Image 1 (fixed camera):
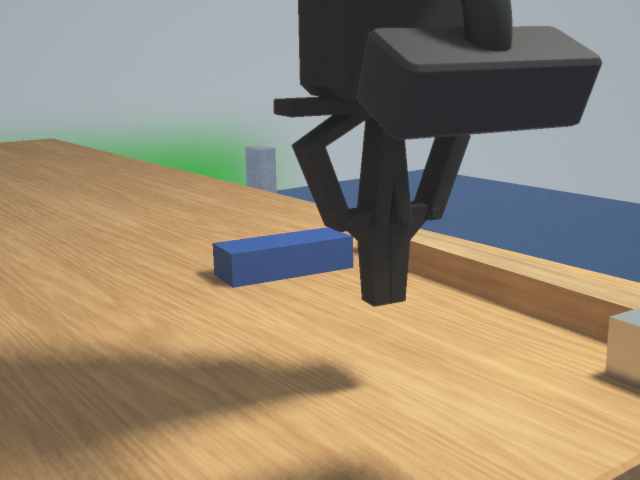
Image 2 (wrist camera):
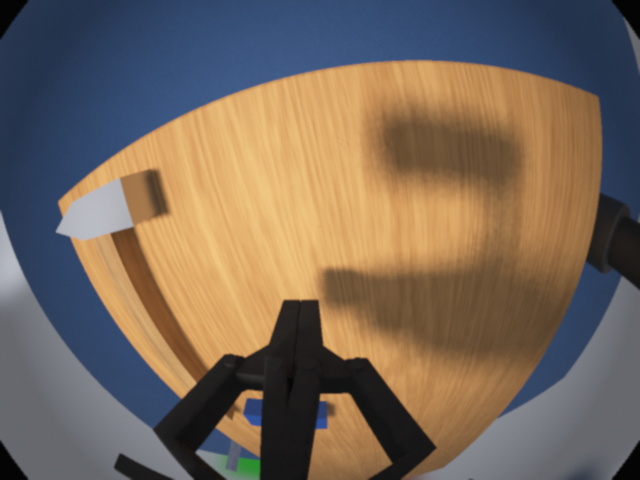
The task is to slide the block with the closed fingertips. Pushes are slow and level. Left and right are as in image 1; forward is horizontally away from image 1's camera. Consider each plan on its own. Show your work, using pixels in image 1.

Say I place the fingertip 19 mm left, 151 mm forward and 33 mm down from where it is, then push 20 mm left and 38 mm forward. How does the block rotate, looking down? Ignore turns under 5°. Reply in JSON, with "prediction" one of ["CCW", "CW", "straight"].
Center of mass: (284, 255)
Path: (333, 274) to (302, 258)
Looking along the push, its line passes 16 mm right of the center of mass.
Pushing on the right turns it counterclockwise.
Answer: {"prediction": "CCW"}

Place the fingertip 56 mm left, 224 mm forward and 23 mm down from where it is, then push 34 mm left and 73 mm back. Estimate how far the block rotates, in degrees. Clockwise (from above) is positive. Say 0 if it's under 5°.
Center of mass: (284, 255)
Path: (279, 232) to (218, 261)
Looking along the push, its line passes 25 mm right of the center of mass.
Pushing on the right turns it counterclockwise.
Answer: -23
